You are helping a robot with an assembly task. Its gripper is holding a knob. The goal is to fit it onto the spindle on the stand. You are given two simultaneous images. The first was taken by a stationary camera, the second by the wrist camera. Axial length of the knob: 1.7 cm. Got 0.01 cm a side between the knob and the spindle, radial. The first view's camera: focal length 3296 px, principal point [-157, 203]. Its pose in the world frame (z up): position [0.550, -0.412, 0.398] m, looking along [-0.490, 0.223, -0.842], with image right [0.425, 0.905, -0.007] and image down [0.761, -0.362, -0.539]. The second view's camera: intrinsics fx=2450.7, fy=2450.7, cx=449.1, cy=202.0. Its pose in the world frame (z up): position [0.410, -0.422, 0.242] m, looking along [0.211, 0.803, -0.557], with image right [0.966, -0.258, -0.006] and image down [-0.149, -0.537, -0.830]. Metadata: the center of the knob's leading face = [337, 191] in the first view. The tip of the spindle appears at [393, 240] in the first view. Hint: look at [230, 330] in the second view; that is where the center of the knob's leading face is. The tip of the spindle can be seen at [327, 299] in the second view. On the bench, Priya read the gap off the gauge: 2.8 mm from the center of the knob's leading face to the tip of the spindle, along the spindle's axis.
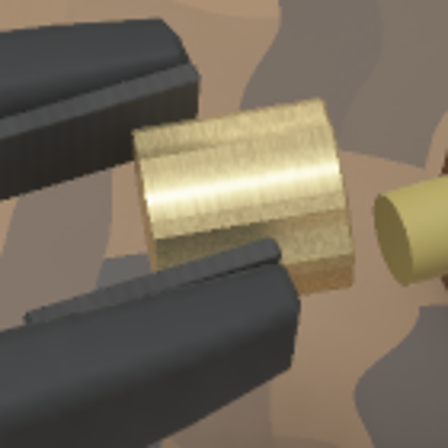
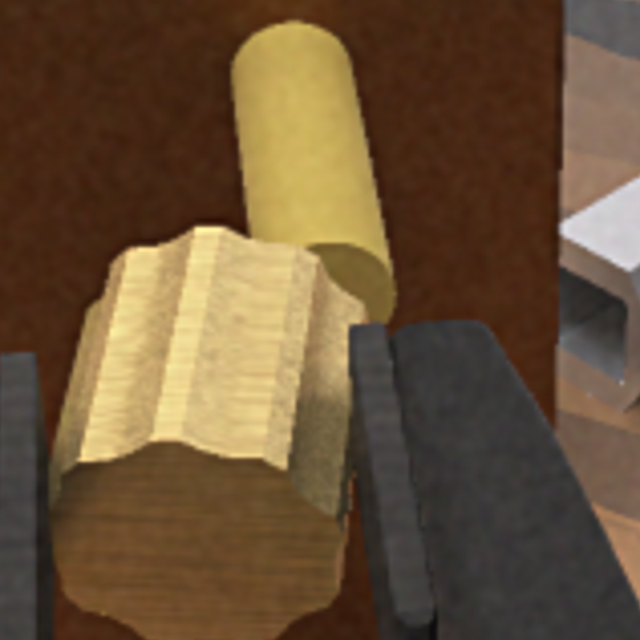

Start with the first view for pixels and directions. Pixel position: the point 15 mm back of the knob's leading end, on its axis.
[166, 220]
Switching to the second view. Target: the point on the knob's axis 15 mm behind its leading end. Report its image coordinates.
[195, 524]
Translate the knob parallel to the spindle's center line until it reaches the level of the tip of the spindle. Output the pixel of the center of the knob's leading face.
[228, 302]
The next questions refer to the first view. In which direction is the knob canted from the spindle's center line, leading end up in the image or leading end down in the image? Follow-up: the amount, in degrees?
Down, 6°
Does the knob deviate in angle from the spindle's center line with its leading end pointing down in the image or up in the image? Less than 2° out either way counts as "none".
Down
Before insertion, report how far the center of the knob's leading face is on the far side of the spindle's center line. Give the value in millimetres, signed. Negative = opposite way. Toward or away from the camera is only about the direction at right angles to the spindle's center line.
2.5
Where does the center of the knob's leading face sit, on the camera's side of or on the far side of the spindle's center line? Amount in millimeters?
Far side, 2.5 mm
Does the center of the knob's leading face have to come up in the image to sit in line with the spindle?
No
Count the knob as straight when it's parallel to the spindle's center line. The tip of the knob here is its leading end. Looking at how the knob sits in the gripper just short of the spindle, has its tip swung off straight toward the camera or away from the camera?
Its tip has swung 11° toward the camera.
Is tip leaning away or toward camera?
toward
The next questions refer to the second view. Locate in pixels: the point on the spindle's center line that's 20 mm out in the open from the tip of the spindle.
[362, 520]
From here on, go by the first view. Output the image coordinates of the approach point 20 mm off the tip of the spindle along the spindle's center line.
[176, 302]
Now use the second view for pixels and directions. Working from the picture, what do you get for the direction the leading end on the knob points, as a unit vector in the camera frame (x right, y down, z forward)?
[0.06, -0.65, 0.76]
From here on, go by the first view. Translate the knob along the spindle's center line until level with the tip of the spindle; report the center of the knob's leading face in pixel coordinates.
[367, 183]
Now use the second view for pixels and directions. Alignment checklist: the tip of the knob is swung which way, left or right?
right
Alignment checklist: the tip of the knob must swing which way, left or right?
left
